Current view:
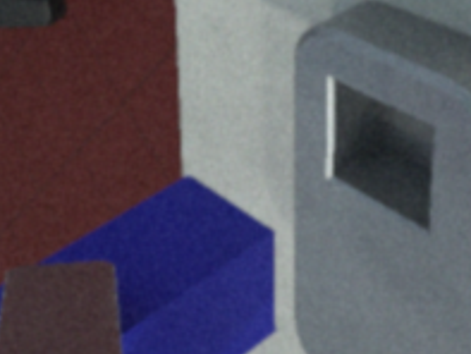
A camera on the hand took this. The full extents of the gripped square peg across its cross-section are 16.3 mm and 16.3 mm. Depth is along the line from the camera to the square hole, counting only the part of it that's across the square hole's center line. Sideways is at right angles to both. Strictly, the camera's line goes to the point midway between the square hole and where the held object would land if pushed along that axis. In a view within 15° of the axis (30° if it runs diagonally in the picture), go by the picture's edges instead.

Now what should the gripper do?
It's lined up and straight, so slide it straight in.
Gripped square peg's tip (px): [234, 248]
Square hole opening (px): [377, 154]
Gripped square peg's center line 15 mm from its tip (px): [153, 303]
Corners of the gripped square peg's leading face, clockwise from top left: [195, 178], [274, 230], [275, 322], [198, 265]
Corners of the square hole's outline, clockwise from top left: [331, 80], [430, 129], [425, 233], [329, 177]
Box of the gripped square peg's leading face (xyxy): [195, 178, 275, 322]
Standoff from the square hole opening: 31.9 mm
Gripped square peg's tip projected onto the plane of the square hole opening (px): [375, 153]
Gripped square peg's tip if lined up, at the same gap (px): [235, 250]
